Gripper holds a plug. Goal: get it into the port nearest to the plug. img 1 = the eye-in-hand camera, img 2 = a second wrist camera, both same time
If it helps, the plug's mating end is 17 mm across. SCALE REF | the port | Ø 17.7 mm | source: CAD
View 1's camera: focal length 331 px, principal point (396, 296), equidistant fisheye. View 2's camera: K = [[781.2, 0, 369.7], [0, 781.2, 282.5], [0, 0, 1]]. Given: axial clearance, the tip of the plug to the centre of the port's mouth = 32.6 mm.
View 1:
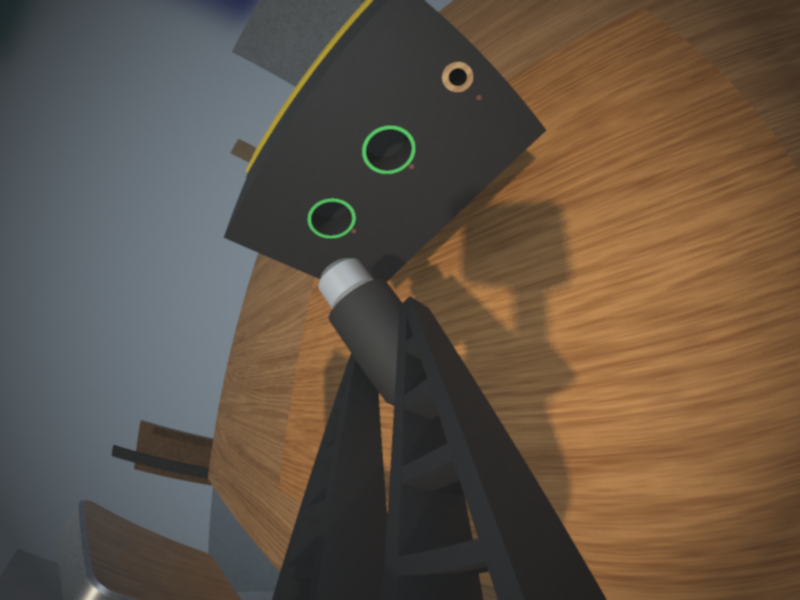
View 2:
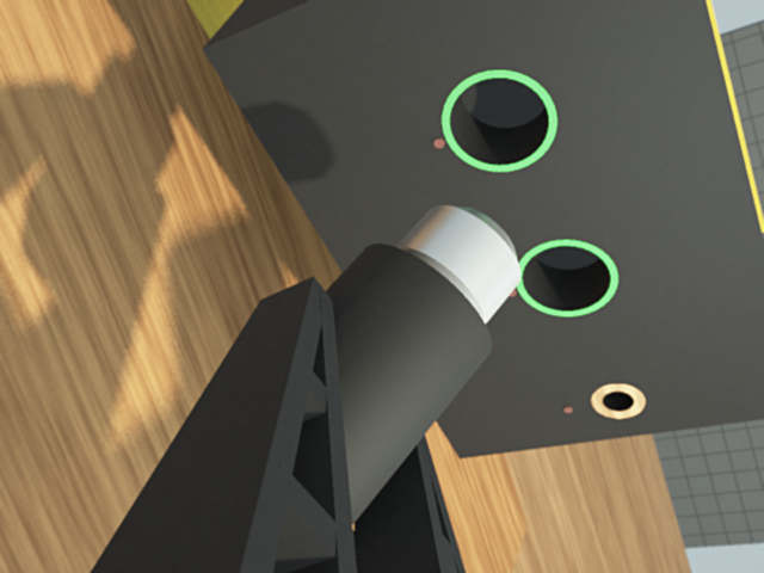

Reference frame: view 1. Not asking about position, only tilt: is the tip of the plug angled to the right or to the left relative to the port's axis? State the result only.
Left

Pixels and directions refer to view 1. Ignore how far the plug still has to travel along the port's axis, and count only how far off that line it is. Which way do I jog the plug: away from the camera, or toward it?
away

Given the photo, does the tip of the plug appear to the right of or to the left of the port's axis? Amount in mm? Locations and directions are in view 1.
1 mm right

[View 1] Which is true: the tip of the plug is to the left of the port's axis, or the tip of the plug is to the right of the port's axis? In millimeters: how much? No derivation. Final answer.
1 mm right

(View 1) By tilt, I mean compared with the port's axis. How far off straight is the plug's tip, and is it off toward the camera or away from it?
19.0°, toward the camera

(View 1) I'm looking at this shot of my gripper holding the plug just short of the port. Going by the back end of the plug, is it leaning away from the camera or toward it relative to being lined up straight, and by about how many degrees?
Away from the camera, 19.0°
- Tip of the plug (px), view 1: (335, 269)
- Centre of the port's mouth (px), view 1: (331, 219)
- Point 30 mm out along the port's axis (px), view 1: (333, 266)
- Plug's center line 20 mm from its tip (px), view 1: (367, 315)
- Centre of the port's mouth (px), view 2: (498, 123)
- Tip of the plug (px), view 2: (481, 237)
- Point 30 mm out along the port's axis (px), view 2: (481, 222)
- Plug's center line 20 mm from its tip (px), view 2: (398, 333)
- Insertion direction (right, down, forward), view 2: [0.21, -0.65, 0.73]
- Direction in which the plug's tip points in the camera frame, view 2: [0.63, -0.69, 0.35]
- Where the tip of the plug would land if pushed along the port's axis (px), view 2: (500, 127)
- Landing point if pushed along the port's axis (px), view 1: (332, 217)
